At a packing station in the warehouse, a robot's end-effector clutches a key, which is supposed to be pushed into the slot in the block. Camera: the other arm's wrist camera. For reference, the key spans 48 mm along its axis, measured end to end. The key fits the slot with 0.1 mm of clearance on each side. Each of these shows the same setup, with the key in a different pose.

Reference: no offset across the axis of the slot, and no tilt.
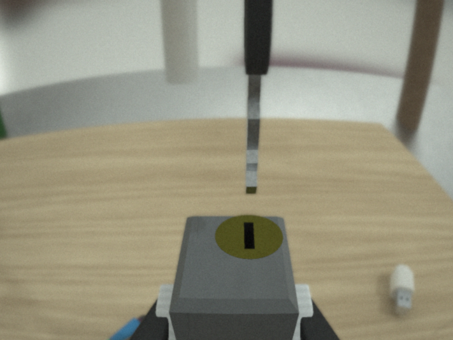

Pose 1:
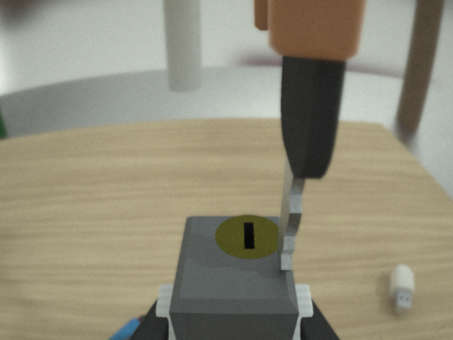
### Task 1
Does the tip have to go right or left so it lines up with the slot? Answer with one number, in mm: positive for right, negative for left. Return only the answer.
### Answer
-7.3

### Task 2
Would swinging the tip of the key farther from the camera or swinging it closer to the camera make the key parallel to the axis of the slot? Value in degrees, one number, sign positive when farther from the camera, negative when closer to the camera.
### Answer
0

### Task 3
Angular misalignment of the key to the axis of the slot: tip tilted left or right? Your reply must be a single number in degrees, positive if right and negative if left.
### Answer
0

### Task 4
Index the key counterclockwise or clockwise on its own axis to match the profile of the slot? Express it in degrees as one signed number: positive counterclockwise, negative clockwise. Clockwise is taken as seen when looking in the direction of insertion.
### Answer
0

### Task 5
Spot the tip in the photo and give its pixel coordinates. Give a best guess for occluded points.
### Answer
x=282, y=267

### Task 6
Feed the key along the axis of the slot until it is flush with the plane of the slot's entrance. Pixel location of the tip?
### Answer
x=282, y=268

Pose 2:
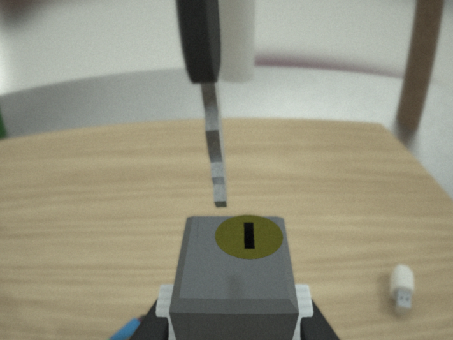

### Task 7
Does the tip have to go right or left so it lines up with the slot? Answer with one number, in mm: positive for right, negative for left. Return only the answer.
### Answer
5.2

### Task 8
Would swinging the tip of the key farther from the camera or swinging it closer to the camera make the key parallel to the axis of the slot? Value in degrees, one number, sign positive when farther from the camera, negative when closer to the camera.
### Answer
-2

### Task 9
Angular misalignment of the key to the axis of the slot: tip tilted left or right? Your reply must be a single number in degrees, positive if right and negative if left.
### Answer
3

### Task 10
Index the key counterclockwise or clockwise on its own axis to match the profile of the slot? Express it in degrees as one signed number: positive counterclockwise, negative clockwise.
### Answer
0

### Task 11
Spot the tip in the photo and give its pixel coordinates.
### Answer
x=221, y=202

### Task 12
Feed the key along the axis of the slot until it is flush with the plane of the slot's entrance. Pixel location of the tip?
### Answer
x=223, y=252

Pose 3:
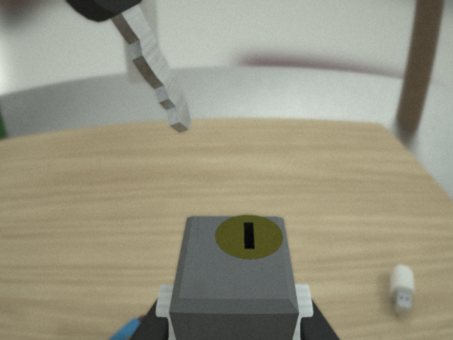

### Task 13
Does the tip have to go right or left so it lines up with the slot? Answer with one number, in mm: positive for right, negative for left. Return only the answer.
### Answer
11.6

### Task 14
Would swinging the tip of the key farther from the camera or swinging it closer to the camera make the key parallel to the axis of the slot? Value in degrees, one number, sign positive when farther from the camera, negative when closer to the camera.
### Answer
-6

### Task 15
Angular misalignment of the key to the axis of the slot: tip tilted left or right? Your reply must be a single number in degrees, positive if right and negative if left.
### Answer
20

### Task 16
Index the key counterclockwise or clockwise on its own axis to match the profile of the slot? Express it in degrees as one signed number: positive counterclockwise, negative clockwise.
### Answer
3

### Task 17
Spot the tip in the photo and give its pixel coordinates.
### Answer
x=185, y=128

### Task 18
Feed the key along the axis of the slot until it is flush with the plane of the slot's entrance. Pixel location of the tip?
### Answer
x=194, y=230

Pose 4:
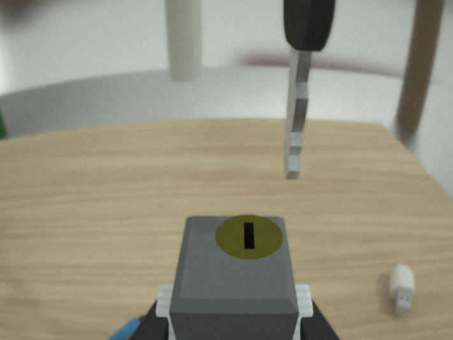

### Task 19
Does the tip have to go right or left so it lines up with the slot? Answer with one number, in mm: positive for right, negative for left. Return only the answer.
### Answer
-7.1

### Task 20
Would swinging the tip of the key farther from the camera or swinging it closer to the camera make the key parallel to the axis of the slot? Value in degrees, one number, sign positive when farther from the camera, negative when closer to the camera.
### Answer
0

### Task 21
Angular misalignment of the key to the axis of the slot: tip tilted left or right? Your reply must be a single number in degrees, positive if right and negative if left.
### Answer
0

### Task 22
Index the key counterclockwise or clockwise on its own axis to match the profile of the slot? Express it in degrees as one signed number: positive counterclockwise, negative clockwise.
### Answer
0

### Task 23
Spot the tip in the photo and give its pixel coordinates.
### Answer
x=290, y=176

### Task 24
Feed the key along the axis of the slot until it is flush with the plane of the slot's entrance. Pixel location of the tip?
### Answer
x=282, y=239

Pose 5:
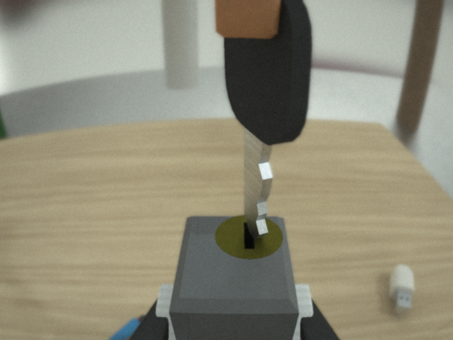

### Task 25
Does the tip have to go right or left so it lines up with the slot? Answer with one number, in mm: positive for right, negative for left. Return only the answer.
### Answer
-1.5

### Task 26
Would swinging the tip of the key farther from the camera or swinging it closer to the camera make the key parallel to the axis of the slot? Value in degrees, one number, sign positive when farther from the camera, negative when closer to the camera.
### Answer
0

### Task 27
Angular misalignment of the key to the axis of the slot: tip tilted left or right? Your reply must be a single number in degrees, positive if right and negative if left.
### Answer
1

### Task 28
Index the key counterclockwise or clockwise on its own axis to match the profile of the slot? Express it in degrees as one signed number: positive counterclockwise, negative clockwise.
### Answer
-22

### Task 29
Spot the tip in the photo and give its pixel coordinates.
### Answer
x=256, y=234

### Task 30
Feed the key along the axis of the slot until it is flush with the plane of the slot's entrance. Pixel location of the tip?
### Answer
x=256, y=235
